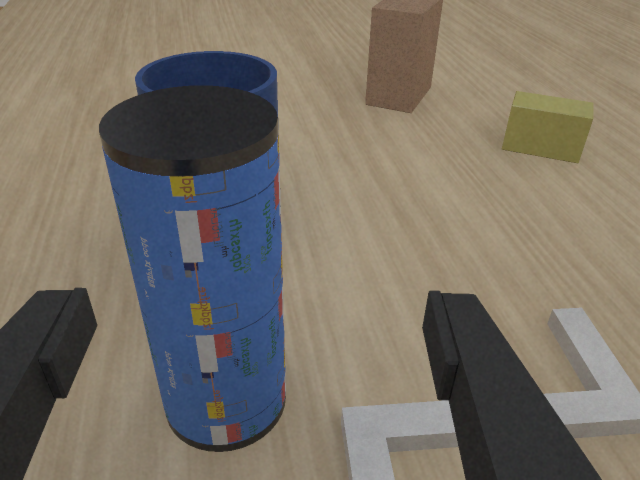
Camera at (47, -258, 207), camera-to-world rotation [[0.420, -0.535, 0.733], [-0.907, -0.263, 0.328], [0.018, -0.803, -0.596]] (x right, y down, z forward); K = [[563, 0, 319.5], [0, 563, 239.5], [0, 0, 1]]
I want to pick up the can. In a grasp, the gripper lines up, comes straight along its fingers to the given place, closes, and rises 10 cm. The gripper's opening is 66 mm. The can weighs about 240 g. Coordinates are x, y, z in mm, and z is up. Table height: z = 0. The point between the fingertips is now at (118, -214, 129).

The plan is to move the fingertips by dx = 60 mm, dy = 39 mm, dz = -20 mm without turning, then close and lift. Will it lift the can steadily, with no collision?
No
